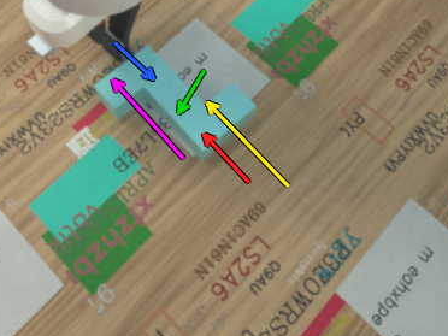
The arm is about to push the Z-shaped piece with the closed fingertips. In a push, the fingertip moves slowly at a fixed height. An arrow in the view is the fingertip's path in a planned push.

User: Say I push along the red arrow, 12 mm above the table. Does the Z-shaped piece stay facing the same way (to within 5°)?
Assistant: Yes
